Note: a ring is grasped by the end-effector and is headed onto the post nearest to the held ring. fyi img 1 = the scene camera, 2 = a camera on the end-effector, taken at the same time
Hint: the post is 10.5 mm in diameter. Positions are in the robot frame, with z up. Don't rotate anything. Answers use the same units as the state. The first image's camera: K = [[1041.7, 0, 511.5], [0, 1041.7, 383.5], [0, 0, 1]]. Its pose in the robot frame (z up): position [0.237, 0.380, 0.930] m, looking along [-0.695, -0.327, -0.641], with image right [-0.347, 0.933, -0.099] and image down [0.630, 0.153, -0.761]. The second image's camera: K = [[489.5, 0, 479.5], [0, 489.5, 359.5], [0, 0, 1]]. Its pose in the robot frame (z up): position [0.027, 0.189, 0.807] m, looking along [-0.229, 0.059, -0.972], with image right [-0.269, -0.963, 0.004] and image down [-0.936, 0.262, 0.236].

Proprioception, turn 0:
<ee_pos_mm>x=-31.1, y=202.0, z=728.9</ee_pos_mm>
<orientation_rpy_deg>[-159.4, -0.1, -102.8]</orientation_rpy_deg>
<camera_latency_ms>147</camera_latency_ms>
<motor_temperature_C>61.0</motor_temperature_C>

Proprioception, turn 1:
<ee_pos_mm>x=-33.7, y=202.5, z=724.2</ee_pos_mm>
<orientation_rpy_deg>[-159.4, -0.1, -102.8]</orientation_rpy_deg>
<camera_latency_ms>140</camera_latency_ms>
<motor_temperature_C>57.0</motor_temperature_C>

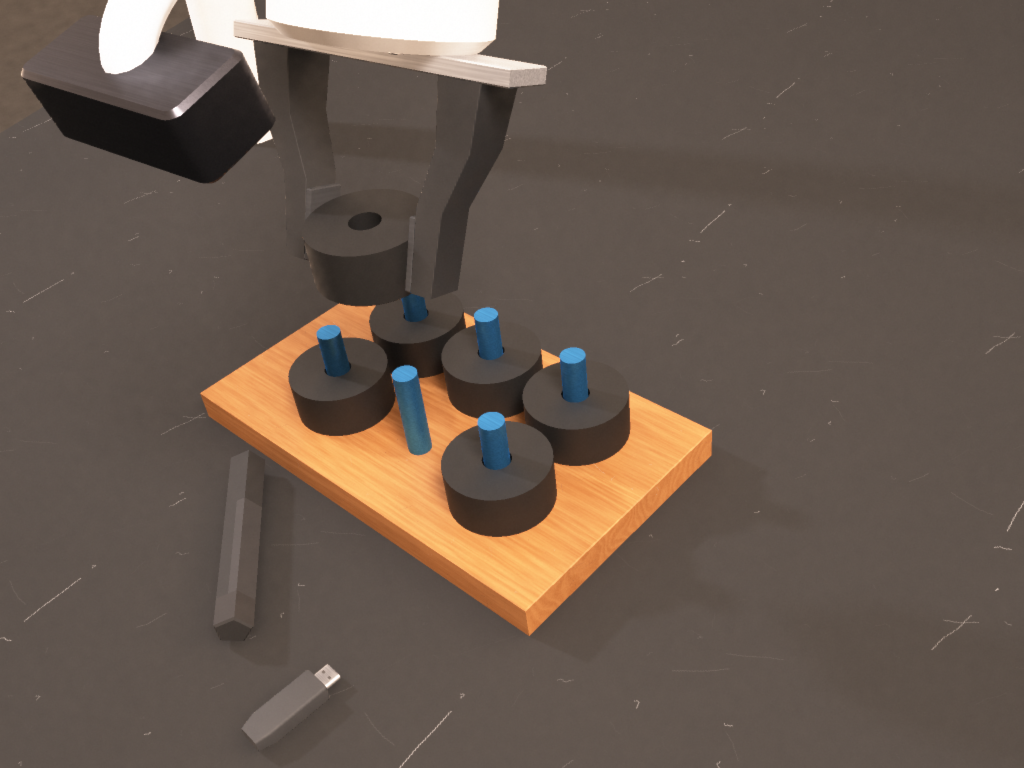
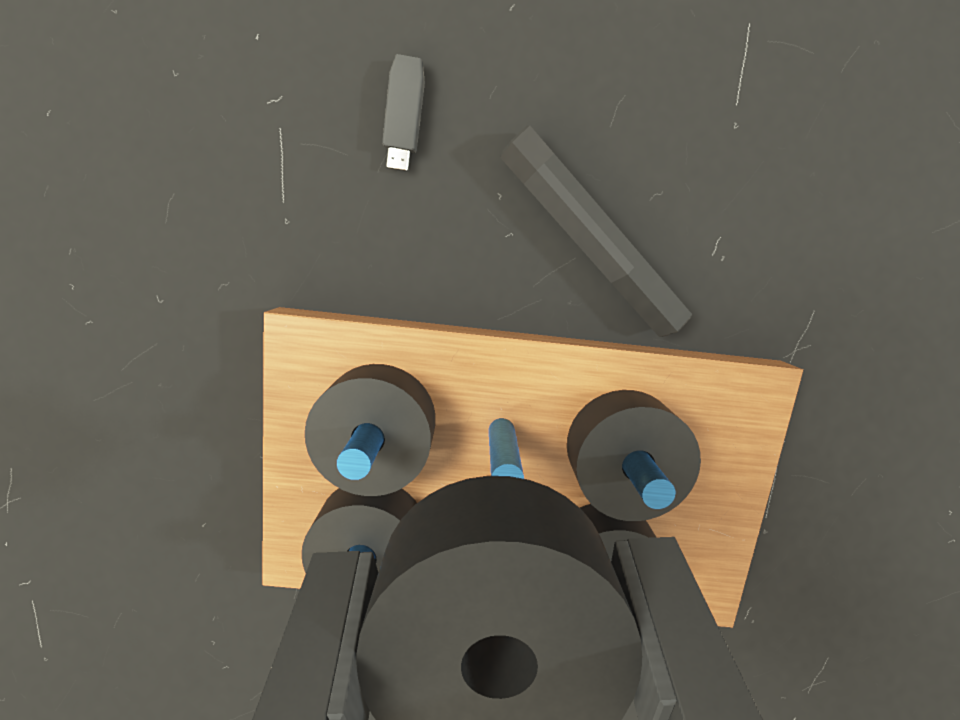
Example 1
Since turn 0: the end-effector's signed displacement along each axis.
x=-2.6, y=0.5, z=-4.7
